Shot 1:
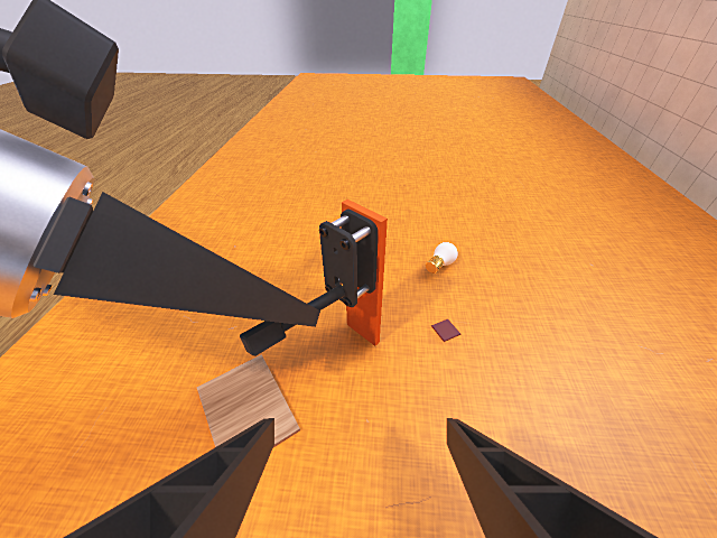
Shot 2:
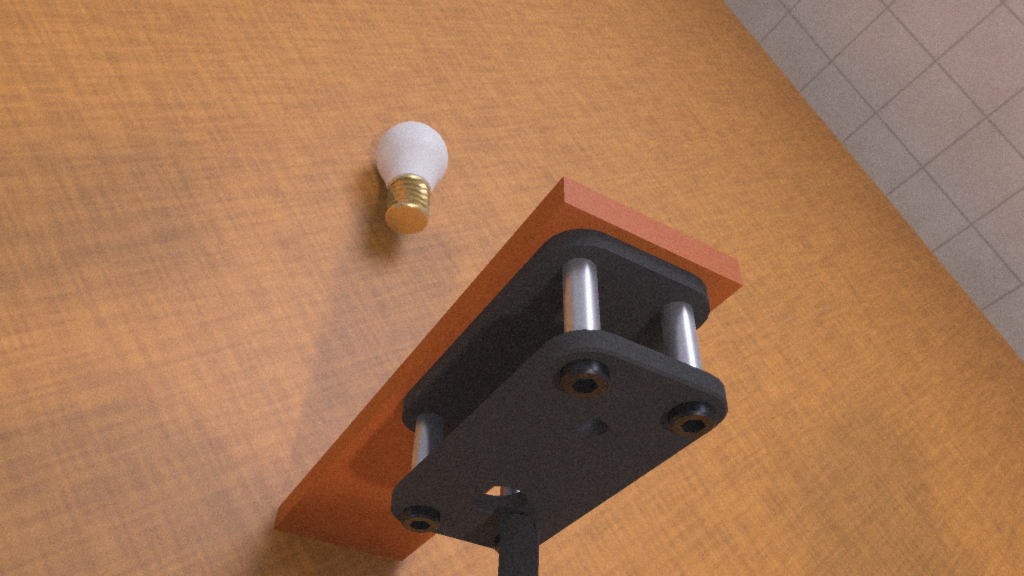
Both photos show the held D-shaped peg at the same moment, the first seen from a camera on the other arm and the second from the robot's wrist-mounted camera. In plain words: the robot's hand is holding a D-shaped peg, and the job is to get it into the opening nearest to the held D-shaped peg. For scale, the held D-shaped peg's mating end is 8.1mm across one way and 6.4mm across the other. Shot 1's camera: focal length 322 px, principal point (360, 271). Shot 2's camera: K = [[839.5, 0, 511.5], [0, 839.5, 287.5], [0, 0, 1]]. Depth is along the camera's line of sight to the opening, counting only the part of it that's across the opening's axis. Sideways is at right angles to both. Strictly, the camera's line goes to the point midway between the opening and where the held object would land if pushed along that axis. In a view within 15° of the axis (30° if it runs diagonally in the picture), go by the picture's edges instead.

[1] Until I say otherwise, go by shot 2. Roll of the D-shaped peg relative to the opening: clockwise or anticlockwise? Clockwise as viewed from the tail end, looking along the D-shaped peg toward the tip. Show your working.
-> Across its tip, its midline runs from (498, 524) to (531, 525)
Matched to the opening, that would run from (501, 519) to (529, 529)
So it's rolled about 31° anticlockwise
Answer: Anticlockwise

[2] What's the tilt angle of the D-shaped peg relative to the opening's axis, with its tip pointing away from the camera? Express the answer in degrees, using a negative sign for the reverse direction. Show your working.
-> If it were straight, the D-shaped peg would be seen about 64° from end-on
It's seen about 59° from end-on
Its tail end leans 64 - 59 = 5° nearer to the camera, so its tip points further from the camera
Answer: 5

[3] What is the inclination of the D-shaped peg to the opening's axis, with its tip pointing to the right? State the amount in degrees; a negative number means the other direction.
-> 1

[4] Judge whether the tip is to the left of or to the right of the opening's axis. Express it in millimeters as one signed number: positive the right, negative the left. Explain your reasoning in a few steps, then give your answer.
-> Tip at (515, 524), opening at (498, 500)
Gap along the axis ≈ 1.5 mm
Pushed straight in, it lands at (515, 516)
Its miss has a component of 17.4 px to the right
Scale that way ≈ 6.05 px/mm
Offset = 17.4 / 6.05 = 2.9 mm
Answer: 2.9

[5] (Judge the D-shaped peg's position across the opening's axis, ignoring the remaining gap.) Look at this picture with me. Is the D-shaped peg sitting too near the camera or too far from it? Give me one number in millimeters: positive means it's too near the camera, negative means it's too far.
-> -5.4 mm

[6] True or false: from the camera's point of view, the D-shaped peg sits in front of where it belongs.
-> False
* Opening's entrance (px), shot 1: (337, 282)
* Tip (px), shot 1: (341, 290)
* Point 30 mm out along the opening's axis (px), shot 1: (301, 307)
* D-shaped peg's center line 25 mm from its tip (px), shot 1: (310, 308)
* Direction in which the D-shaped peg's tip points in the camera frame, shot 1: [0.73, -0.41, 0.55]
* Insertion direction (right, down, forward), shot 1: [0.68, -0.49, 0.54]
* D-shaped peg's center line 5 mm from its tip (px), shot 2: (514, 552)
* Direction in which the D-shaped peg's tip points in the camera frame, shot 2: [0.04, -0.69, 0.72]
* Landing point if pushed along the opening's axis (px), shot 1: (343, 289)
